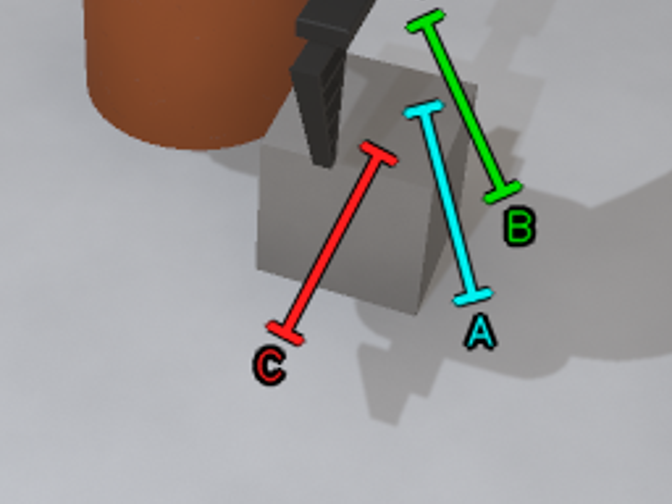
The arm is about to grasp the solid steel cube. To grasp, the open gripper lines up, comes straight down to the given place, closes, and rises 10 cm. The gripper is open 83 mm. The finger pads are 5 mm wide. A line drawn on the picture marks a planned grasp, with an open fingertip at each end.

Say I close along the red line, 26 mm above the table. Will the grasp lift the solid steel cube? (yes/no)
no
